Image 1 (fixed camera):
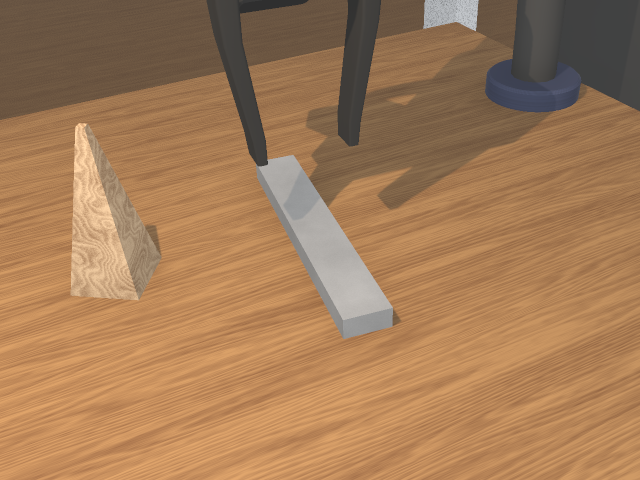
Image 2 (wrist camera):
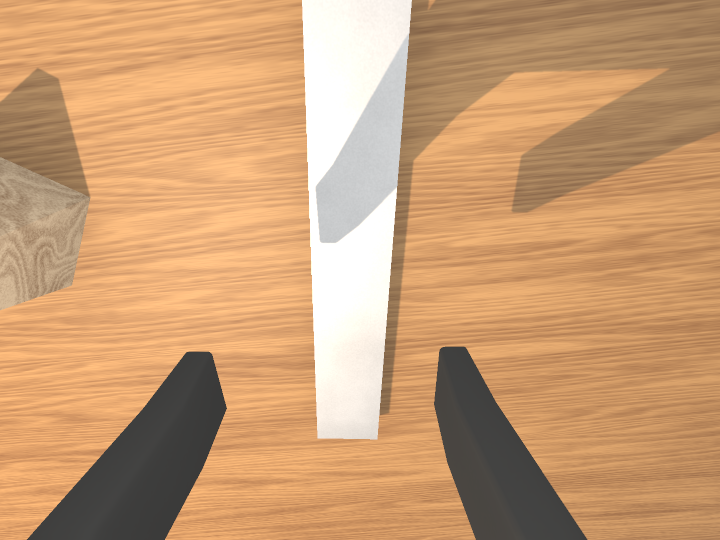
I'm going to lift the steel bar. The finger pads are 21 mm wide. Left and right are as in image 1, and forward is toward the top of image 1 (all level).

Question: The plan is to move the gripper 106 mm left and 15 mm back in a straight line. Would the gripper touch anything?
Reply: Yes.
